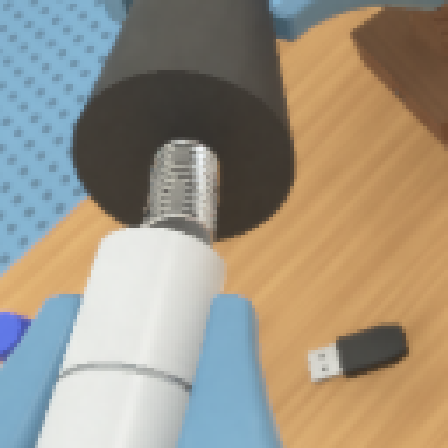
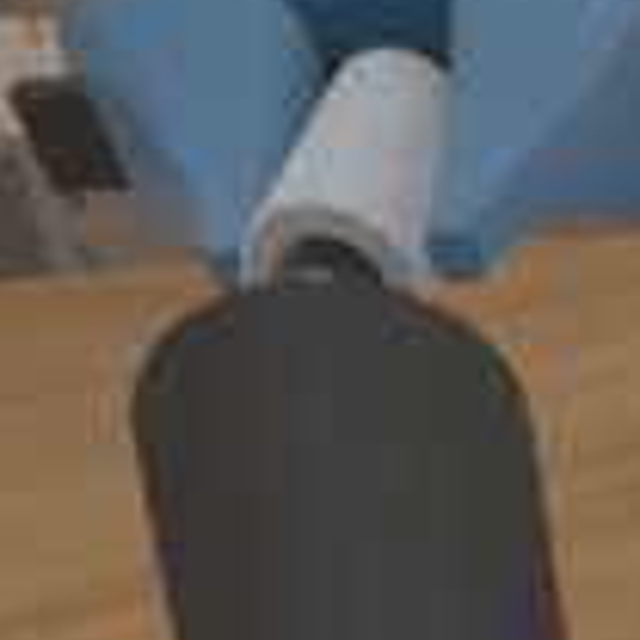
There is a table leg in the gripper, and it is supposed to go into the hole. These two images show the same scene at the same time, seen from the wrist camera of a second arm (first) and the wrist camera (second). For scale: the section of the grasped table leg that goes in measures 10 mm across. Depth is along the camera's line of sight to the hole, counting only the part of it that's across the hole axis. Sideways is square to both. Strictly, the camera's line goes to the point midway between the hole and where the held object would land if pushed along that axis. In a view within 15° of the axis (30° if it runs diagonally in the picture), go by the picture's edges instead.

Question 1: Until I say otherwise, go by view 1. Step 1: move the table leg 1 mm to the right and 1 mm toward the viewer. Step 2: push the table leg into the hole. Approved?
No. That move goes the wrong way. Swing the table leg's tail end 4° to the right and 17° toward the viewer, pivoting on its tip. Shift the table leg 1 mm to the left and 1 mm toward the viewer. Then guide it straight in.
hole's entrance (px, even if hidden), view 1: [164, 259]
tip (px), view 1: [178, 241]
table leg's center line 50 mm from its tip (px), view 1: [200, 63]
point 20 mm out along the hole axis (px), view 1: [193, 148]
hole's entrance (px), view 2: [332, 286]
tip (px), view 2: [322, 314]
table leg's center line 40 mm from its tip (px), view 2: [373, 600]
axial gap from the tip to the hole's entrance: 4 mm
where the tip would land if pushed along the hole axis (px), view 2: [328, 298]
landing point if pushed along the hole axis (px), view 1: [172, 264]
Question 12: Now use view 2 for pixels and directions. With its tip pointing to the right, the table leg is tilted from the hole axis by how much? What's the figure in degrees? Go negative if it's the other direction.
-17
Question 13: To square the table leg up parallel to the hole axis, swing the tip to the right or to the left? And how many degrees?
right, 17°
